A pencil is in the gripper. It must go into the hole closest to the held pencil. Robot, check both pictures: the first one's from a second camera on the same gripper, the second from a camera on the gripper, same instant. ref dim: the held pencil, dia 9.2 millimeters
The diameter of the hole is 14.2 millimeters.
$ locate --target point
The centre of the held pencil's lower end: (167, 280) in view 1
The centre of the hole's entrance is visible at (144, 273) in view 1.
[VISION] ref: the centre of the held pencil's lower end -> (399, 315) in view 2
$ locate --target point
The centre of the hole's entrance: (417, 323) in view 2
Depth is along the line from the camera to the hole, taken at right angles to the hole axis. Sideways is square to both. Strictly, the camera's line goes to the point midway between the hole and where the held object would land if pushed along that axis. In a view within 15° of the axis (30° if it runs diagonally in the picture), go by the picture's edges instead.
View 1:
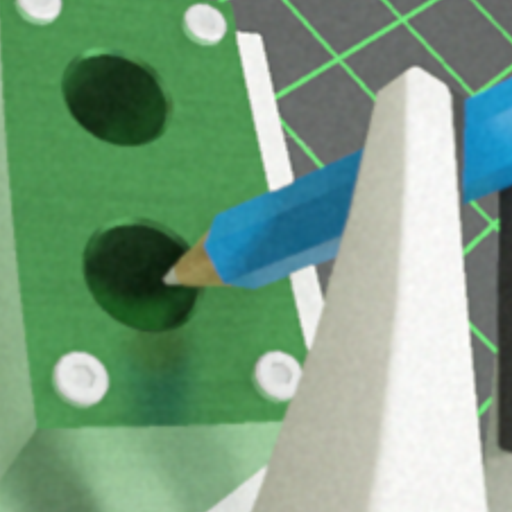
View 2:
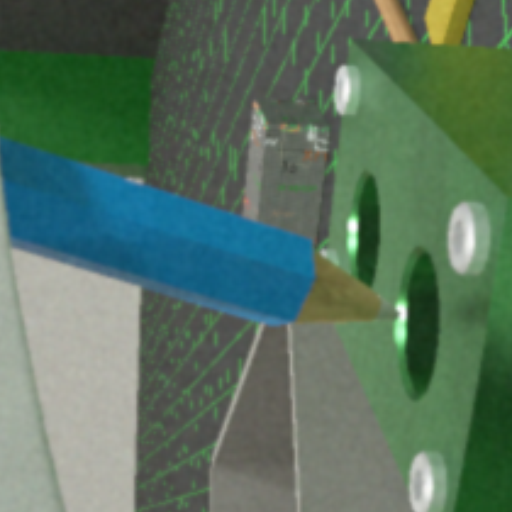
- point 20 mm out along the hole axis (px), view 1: (202, 192)
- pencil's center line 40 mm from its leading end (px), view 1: (426, 170)
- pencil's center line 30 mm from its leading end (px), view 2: (114, 228)
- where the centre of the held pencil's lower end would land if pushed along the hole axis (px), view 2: (424, 316)
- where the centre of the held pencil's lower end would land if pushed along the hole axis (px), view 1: (160, 289)

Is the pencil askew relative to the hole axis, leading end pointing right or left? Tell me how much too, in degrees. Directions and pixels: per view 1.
left, 19.9 deg

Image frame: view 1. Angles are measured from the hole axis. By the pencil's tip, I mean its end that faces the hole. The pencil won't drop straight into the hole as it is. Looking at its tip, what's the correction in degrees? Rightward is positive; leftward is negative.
+19.9°

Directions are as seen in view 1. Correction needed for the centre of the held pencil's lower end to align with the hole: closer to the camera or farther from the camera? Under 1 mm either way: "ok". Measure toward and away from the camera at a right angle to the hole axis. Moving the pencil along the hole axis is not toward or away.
ok

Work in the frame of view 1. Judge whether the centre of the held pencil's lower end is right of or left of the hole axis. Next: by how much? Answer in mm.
right, 2.6 mm

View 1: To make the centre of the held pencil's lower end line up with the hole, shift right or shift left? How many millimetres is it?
left, 2.6 mm
